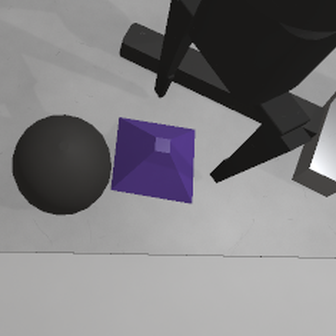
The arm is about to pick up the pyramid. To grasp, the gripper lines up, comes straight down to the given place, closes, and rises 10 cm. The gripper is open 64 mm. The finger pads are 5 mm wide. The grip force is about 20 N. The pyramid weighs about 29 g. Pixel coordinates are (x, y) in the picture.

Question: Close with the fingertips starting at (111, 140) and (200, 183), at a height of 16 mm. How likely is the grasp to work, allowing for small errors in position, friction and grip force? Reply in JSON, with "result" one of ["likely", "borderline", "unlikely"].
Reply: {"result": "unlikely"}
